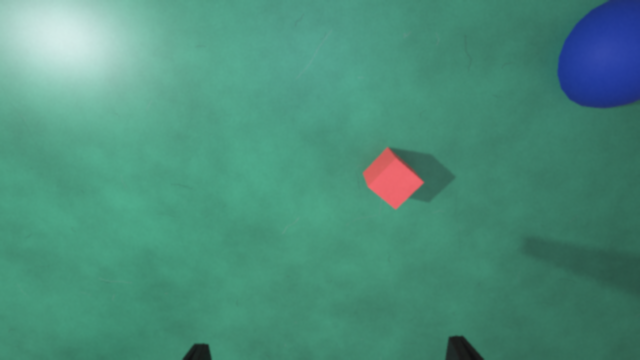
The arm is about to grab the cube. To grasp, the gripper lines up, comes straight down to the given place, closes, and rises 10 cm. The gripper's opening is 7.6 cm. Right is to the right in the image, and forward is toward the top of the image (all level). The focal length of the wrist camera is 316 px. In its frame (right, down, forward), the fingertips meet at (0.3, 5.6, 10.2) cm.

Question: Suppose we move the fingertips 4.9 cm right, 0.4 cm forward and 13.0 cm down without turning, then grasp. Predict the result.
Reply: It's held firmly, and lifts cleanly.

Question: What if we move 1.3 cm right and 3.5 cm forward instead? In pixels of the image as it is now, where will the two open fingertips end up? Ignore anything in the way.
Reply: (241, 266) and (510, 258)

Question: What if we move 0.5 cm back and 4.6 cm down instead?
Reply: (244, 276) and (407, 270)

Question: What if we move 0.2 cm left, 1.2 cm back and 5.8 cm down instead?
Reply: (245, 271) and (395, 267)
